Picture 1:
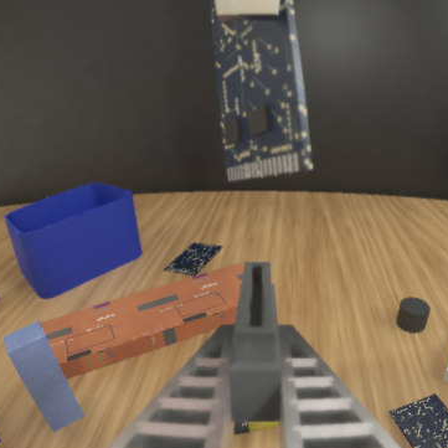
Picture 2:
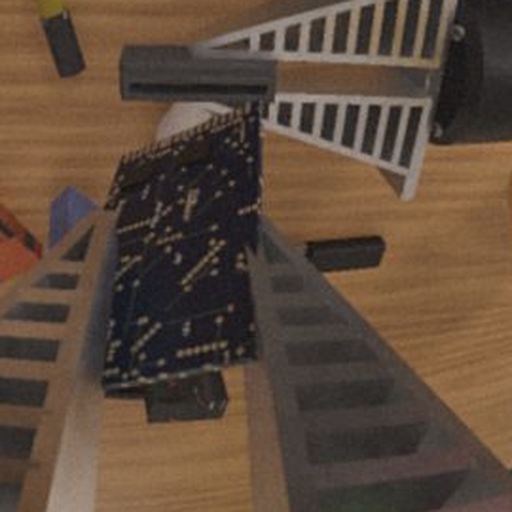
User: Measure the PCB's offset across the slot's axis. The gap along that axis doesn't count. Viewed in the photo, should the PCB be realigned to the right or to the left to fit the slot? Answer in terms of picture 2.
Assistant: Right

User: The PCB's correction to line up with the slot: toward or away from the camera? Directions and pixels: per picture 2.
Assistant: Away

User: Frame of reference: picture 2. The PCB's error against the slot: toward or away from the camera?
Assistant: Toward

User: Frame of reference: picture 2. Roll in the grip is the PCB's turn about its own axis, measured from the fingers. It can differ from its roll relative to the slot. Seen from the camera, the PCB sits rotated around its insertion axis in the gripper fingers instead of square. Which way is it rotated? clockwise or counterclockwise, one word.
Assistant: counterclockwise

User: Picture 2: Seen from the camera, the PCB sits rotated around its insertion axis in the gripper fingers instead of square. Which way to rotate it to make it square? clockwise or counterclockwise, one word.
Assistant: clockwise

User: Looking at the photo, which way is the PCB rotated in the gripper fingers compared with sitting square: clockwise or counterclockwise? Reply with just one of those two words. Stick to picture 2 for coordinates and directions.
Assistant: counterclockwise

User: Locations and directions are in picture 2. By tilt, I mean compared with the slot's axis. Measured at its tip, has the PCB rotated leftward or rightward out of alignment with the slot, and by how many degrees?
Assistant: Rightward, 7°

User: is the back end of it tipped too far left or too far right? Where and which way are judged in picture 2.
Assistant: left

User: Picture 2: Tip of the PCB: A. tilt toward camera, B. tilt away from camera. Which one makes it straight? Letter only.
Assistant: B

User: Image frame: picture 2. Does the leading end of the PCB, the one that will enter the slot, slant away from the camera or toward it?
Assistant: toward

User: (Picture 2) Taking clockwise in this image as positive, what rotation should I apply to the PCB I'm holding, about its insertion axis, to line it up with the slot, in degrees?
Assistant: +30°

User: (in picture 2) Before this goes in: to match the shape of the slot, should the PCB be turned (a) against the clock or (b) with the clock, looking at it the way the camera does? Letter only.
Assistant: b

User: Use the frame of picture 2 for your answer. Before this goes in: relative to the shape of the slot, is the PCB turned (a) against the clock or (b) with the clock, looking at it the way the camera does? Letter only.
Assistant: a
